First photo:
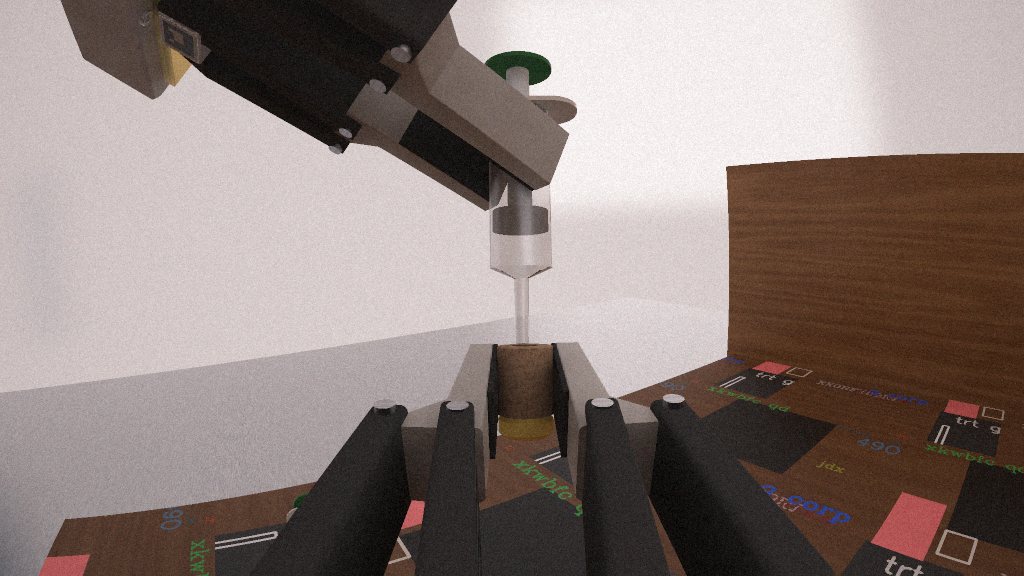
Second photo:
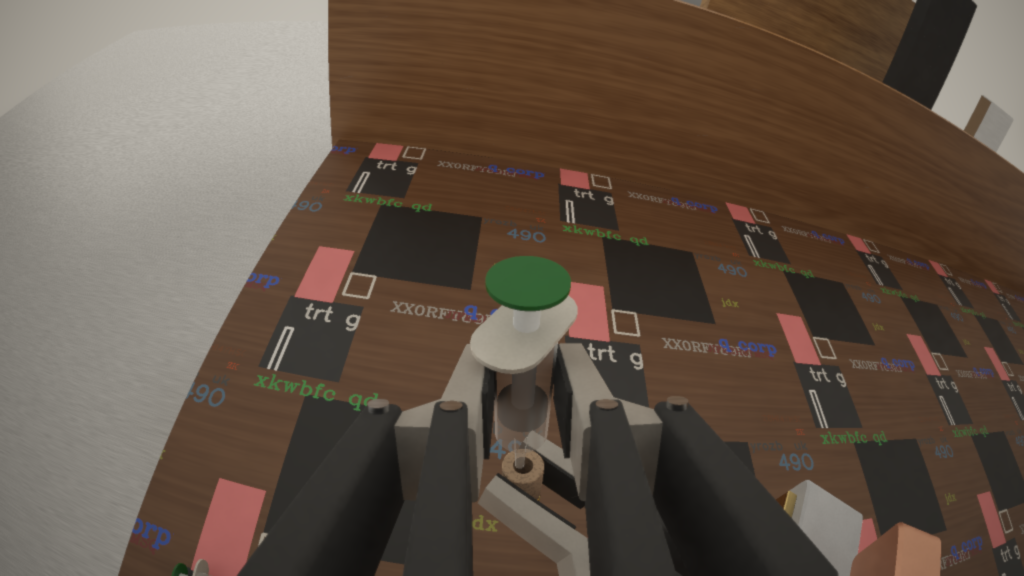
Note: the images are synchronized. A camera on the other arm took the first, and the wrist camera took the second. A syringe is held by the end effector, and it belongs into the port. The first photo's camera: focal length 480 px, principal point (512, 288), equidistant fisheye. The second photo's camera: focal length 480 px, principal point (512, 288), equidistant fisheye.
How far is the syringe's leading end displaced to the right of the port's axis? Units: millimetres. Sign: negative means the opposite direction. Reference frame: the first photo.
-0.7

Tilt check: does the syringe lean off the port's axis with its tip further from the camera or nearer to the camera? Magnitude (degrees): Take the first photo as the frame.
0°

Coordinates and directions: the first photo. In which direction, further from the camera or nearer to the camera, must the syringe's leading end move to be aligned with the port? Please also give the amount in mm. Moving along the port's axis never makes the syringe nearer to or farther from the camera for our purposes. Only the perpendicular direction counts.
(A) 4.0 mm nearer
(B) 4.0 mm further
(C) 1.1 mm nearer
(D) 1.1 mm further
C
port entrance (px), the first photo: (524, 345)
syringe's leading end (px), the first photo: (522, 343)
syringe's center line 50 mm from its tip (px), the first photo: (519, 175)
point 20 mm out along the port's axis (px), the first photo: (523, 275)
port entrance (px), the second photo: (523, 465)
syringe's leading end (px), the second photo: (519, 464)
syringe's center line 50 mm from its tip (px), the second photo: (523, 377)
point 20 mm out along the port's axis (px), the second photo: (524, 435)
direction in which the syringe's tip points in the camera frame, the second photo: [-0.02, 0.80, 0.60]
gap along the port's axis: 0.5 mm
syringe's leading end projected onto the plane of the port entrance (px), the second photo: (519, 465)
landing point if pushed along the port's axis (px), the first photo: (522, 345)

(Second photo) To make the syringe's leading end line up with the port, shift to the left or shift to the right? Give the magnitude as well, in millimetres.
right, 1.4 mm
